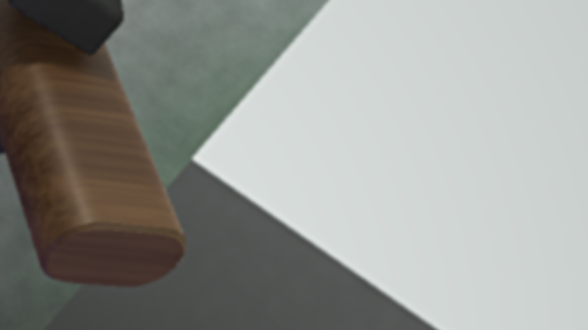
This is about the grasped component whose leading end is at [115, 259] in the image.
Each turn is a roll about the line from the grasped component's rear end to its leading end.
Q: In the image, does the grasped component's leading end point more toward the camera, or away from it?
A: toward
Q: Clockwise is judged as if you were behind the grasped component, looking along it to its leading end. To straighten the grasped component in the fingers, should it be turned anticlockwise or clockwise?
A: anticlockwise
